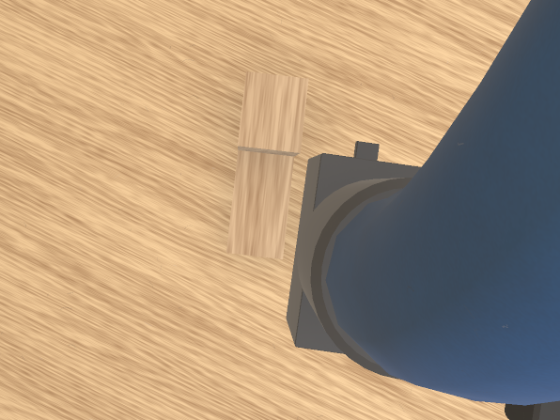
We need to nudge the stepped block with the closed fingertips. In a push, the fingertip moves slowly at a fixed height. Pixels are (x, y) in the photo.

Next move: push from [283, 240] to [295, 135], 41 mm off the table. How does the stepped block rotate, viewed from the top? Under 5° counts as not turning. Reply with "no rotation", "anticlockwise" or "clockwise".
anticlockwise
